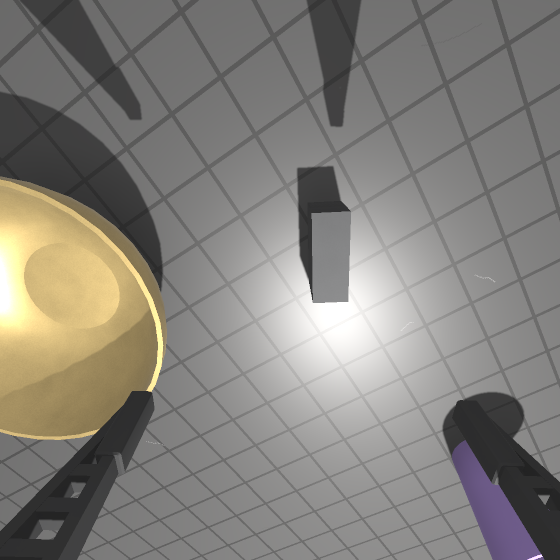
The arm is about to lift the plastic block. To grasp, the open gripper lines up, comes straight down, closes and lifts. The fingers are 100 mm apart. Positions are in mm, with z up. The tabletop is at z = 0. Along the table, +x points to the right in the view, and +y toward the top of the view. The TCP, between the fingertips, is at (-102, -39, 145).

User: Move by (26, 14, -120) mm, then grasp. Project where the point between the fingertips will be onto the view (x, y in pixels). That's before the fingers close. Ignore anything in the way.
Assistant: (333, 252)

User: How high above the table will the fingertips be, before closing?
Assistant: 25 mm

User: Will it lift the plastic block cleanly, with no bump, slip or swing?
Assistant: Yes.

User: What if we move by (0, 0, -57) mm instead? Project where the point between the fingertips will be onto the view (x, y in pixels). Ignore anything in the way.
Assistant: (297, 319)

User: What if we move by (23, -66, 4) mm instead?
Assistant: (357, 542)

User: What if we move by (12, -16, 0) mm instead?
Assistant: (337, 440)

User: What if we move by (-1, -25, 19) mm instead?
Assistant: (302, 511)

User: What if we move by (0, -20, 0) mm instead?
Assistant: (302, 448)

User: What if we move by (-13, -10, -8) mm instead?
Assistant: (265, 409)

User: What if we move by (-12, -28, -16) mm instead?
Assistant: (270, 429)

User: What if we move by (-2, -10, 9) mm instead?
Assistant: (297, 450)
